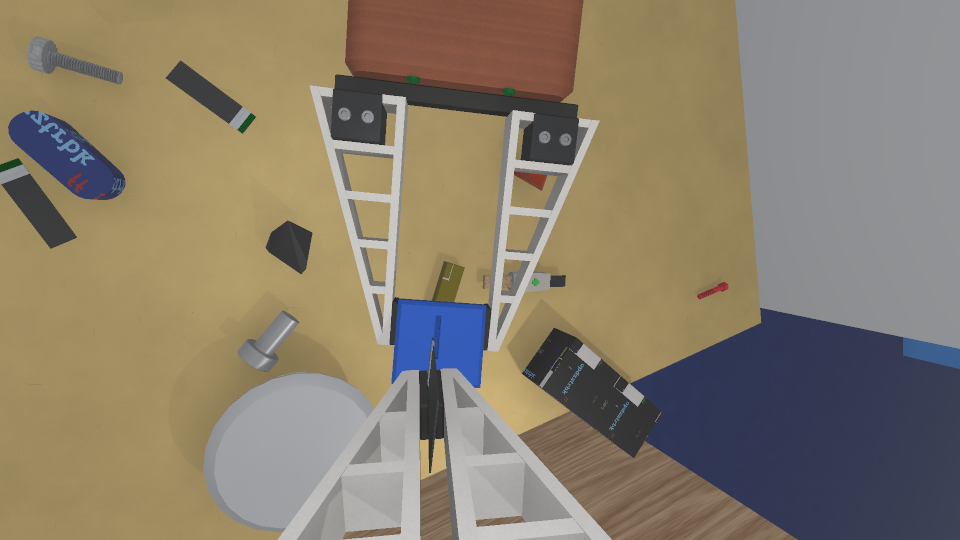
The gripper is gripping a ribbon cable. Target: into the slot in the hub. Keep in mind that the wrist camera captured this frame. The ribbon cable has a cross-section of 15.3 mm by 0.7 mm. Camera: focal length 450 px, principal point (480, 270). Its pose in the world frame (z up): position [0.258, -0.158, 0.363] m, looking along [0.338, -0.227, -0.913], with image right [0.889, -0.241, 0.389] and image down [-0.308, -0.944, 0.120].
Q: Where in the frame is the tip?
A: (430, 361)

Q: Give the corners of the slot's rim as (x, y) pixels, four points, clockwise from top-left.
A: (436, 315), (440, 316), (437, 358), (432, 358)

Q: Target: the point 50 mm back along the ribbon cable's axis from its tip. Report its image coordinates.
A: (433, 429)

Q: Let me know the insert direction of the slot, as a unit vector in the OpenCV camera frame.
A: [-0.12, 0.03, 0.99]

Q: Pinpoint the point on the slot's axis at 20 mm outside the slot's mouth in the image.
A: (438, 344)

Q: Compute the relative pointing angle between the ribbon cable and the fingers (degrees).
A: 11°

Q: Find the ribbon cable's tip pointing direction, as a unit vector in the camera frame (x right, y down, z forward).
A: [-0.12, -0.09, 0.99]

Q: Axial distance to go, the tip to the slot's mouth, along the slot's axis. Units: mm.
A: Unclear from nearly end-on: about 19 to 37 mm. A side view would settle it.

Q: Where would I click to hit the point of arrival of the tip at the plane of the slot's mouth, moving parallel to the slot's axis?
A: (429, 348)

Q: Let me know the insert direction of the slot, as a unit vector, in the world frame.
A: [0.22, -0.23, -0.95]

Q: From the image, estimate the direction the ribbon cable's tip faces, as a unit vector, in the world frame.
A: [0.25, -0.11, -0.96]

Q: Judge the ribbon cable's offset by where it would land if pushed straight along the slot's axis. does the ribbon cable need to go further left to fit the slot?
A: no

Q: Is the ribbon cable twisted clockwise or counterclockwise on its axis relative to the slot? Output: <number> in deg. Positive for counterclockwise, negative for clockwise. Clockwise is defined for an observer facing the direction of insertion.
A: -2

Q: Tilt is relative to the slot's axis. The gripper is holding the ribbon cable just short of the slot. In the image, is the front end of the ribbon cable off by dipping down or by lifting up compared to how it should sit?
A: up

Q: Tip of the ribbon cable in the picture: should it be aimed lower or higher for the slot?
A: lower

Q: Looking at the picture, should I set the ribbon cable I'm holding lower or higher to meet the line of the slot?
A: higher

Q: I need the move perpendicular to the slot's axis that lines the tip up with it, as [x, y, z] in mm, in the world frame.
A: [3.9, 3.1, 0.2]

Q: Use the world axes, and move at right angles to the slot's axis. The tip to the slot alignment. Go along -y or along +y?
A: +y

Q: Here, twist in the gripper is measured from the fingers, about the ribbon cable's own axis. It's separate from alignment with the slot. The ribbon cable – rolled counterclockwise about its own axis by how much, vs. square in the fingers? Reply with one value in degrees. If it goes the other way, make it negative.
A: -7
